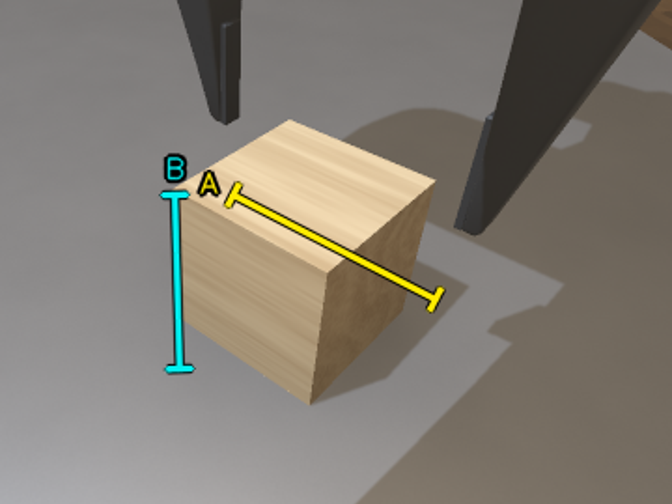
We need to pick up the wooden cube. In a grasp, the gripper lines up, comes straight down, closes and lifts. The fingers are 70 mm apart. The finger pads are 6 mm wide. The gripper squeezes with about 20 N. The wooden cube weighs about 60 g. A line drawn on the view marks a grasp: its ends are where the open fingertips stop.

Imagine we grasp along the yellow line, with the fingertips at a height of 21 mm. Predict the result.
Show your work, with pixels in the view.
Open fingertips: [233, 195] and [435, 299]
Way in: clear.
The fingers overlap it by 26 mm from their tips.
Width at the pads: 46 mm
Once gripped, the pads press on it head-on.
Weight: about 60 g
Center of mass: [298, 256], 12 mm horizontally from the middle of where it's gripped
The pads can hold that.
Answer: It's held firmly, and lifts cleanly.
